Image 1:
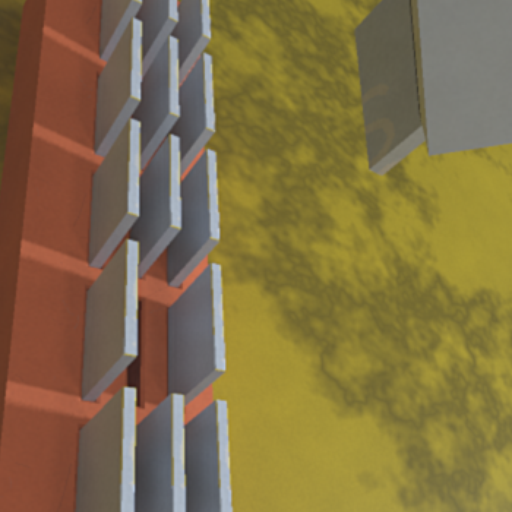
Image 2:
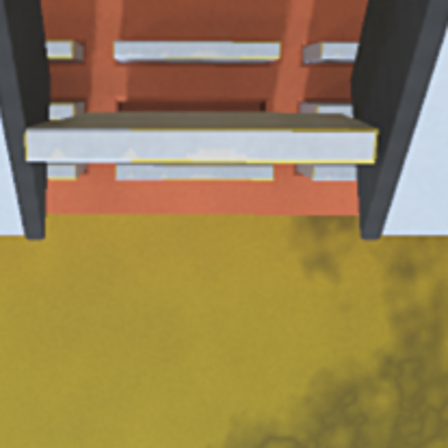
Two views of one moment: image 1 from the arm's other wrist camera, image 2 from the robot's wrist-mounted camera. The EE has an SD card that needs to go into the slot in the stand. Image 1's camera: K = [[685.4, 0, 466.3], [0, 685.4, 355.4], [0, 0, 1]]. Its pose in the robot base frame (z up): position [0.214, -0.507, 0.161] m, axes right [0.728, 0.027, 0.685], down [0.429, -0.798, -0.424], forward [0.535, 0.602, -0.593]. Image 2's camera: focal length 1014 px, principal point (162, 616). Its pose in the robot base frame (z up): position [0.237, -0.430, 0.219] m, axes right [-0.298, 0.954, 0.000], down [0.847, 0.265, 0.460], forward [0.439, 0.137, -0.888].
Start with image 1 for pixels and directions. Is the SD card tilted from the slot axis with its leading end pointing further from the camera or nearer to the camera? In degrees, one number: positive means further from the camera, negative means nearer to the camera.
3

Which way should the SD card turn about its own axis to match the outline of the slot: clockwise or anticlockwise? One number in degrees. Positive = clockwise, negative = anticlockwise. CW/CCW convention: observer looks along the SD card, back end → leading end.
0

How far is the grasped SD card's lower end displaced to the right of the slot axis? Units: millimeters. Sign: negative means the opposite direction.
0
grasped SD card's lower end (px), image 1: (366, 100)
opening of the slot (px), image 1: (135, 349)
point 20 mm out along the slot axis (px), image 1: (178, 303)
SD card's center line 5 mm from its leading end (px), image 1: (390, 78)
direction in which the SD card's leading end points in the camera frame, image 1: [-0.71, 0.35, 0.61]
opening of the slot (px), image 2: (192, 109)
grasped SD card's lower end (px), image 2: (213, 124)
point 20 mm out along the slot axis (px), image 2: (195, 112)
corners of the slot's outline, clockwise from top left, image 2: (118, 100), (267, 101), (266, 118), (118, 118)
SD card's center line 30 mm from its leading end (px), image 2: (199, 143)
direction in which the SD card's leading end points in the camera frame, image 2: [0.08, -0.47, 0.88]
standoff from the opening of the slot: 78 mm
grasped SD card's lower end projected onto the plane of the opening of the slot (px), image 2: (192, 109)
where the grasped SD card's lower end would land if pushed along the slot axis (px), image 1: (135, 349)

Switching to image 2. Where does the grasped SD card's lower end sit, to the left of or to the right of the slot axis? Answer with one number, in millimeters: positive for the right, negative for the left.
0
